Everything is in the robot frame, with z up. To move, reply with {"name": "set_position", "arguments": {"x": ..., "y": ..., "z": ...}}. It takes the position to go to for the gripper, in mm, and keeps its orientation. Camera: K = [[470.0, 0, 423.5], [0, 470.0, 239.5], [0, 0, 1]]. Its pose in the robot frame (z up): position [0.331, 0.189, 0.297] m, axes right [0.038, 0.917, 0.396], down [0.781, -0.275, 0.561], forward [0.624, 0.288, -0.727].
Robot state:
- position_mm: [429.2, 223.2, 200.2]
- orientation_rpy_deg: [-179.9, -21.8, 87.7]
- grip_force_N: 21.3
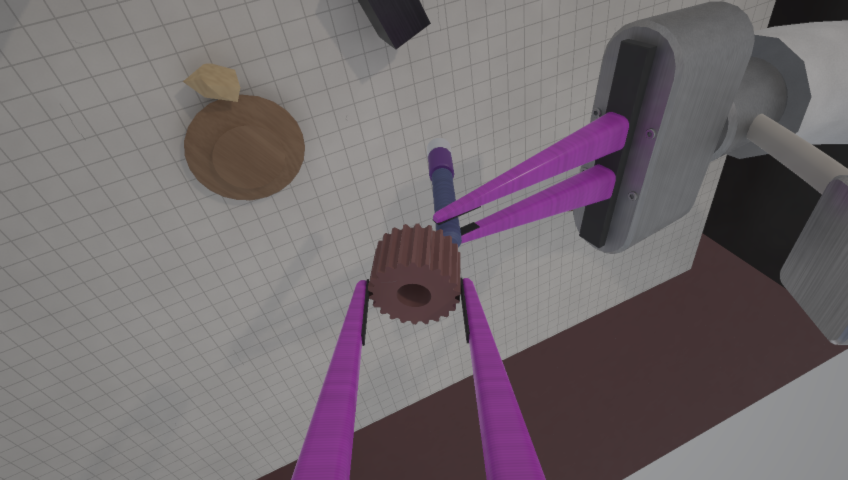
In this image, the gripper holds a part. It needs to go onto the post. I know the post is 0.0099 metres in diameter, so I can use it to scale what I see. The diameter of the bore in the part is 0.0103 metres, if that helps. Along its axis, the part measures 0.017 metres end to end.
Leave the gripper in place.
{"name": "set_position", "arguments": {"x": 429.2, "y": 223.2, "z": 200.2}}
